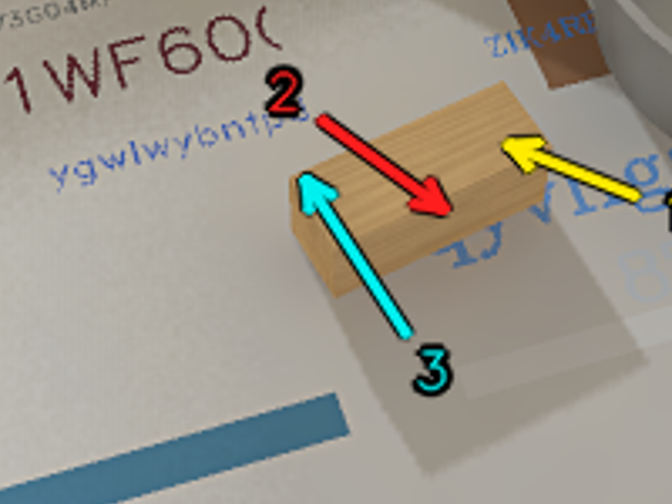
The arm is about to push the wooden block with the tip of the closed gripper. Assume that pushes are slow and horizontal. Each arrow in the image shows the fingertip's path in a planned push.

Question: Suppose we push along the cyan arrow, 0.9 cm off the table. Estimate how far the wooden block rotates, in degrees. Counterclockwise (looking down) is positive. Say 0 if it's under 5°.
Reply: -55
